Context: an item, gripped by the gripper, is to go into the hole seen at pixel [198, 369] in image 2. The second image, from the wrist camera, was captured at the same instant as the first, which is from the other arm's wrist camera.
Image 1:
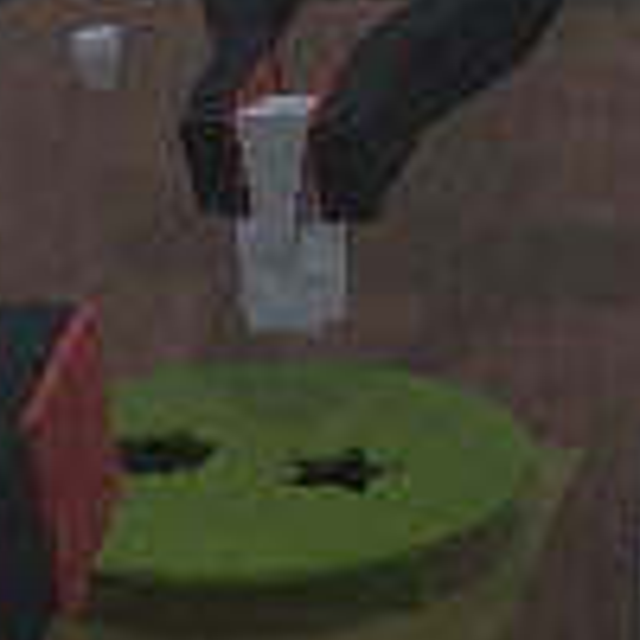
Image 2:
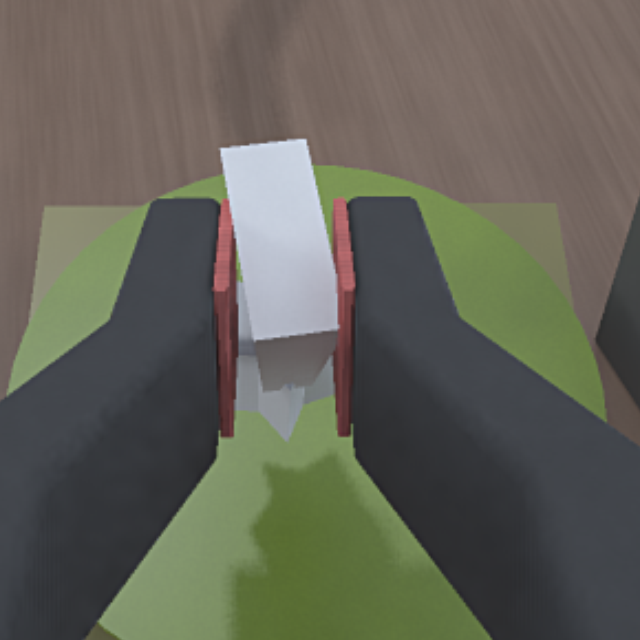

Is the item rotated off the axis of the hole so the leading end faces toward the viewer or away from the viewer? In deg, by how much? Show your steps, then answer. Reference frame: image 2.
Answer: Leading end at (275, 382)
30 mm back along its center line: (279, 280)
If it were straight, that would be at (273, 272)
The difference has a component of 8.3 px toward the viewer
At about 6.08 px/mm, that's 8.3 / 6.08 = 1.4 mm
Its tail end leans asin(1.4 / 30) = 3° that way, so its leading end points away from the viewer
Final answer: 3° away
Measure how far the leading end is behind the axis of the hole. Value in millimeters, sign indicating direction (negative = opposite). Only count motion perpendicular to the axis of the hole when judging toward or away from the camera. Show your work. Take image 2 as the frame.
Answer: Image 2: leading end at (275, 382), hole at (198, 369)
Image 1: leading end at (291, 321), hole at (339, 469)
Let g be the gap along the axis, d the offset away from image 2's camera, and s the offset to the right in image 2
s ≈ 12.7 mm
In image 2 it looks -3.6 mm out along the axis: 0.51 g + 0.86 d - 0.05 s = -3.6
In image 1 it looks 28.2 mm out along the axis: 0.93 g - 0.37 d + 0.09 s = 28.2
Solving: g = 22.4 mm, d = -16.7 mm
Final answer: -16.7
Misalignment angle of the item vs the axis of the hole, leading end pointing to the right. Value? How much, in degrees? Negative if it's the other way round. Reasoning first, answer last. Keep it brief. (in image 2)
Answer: Leading end at (275, 382)
30 mm back along its center line: (279, 280)
If it were straight, that would be at (273, 272)
The difference has a component of 5.0 px to the right
At about 7.39 px/mm, that's 5.0 / 7.39 = 0.7 mm
Its tail end leans asin(0.7 / 30) = 1° that way, so its leading end points to the left
Final answer: -1
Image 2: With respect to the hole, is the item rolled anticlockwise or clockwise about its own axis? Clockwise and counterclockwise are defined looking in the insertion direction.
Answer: Anticlockwise
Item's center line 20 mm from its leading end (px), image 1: (287, 216)
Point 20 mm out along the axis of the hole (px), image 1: (337, 365)
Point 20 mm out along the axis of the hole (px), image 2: (190, 309)
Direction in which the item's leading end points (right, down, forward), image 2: [-0.02, 0.51, 0.86]
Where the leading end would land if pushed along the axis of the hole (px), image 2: (277, 447)
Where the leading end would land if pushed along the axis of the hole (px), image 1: (294, 433)
